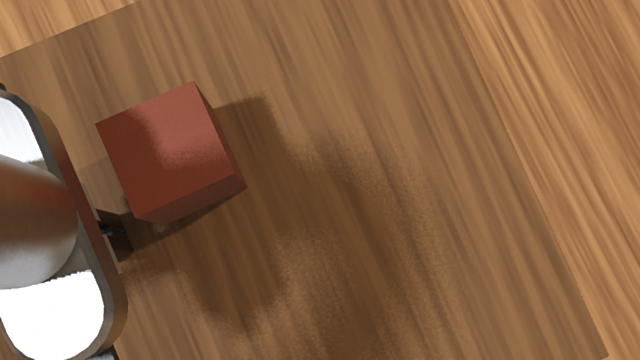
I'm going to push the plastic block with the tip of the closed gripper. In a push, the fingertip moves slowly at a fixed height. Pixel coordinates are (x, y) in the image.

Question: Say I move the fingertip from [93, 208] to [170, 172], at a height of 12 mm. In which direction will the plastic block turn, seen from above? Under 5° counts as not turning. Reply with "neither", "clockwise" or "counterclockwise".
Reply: neither
